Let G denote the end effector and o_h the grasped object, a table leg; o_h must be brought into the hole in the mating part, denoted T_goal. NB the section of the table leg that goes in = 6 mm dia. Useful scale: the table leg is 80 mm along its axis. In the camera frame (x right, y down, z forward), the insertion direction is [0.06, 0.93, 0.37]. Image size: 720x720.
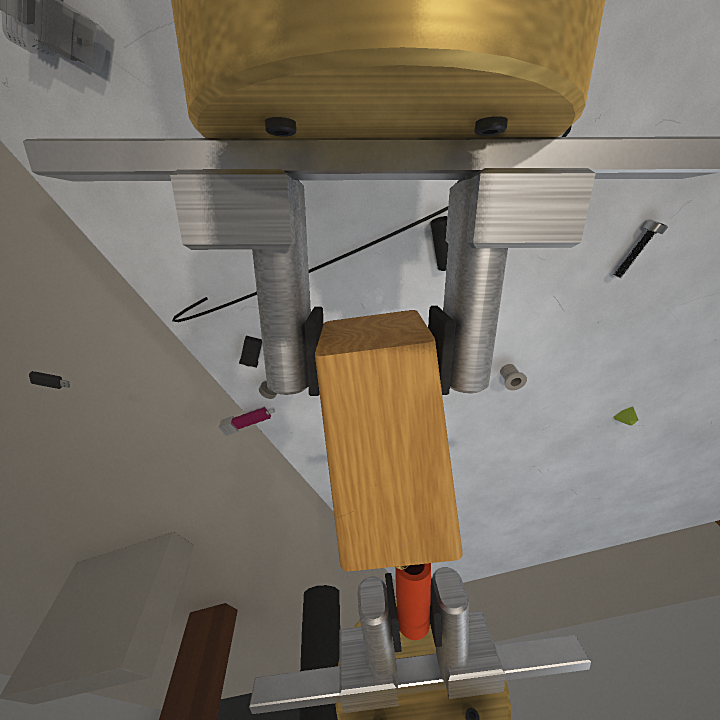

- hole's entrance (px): (413, 563)
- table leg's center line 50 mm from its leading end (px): (385, 435)
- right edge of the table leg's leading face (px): (409, 561)
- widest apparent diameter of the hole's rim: 23 px
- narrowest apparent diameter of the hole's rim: 20 px
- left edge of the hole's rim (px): (401, 563)
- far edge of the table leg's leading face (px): (400, 553)
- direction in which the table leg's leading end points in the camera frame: [0.13, 0.91, 0.39]
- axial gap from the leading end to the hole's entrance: 0.8 mm
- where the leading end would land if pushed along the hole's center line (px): (401, 563)
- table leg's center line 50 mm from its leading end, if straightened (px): (398, 431)

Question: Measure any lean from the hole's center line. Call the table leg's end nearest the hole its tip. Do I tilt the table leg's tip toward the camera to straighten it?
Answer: Yes.

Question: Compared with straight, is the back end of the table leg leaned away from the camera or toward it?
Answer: Toward the camera

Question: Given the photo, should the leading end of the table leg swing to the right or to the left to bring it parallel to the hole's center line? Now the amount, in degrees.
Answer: left, 3.9°

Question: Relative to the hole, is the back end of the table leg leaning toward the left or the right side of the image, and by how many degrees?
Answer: Toward the left side, 3.9 degrees
